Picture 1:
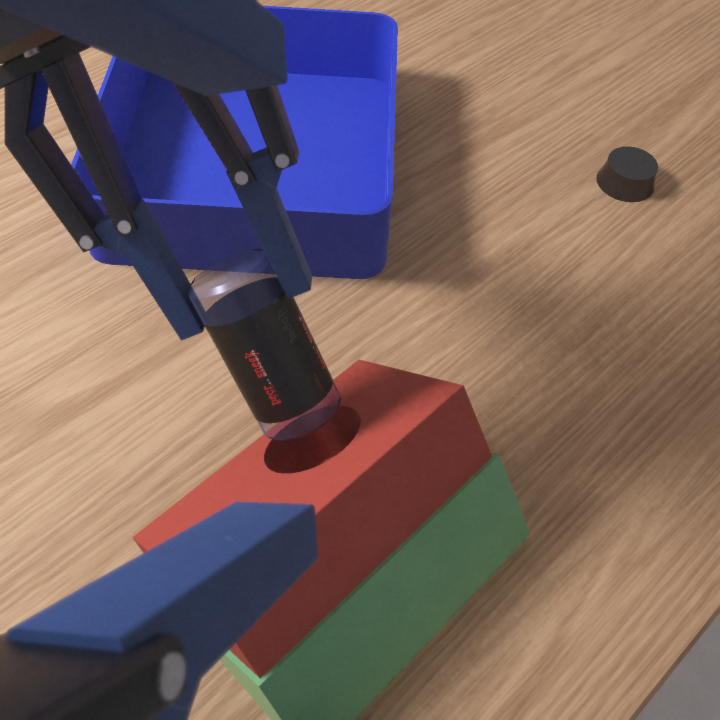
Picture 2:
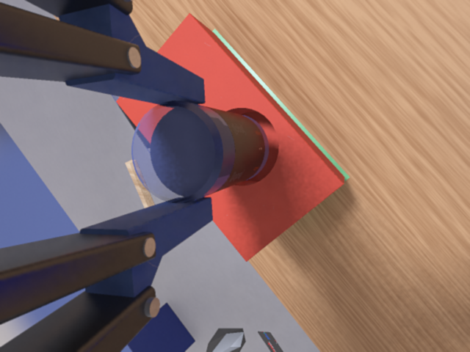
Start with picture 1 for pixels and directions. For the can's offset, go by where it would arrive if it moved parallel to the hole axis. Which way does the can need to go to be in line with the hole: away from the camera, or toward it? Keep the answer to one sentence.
It needs to go toward the camera.
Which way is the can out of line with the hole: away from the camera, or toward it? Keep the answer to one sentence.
It is out of line away from the camera.
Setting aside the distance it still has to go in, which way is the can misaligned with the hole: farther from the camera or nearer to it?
Farther
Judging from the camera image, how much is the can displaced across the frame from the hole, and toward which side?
1.0 mm toward the right
